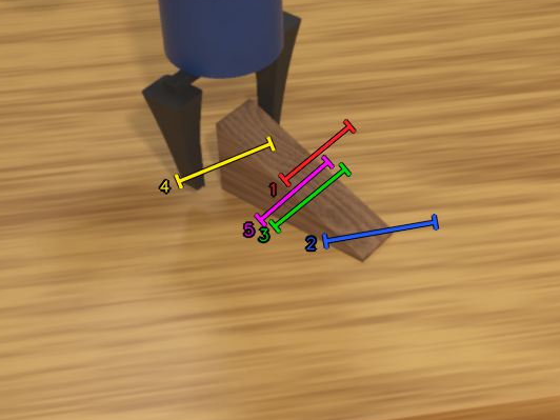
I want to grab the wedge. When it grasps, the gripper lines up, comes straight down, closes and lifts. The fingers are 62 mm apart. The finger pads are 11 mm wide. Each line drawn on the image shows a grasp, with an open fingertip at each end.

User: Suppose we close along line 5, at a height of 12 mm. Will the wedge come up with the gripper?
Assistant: Yes.
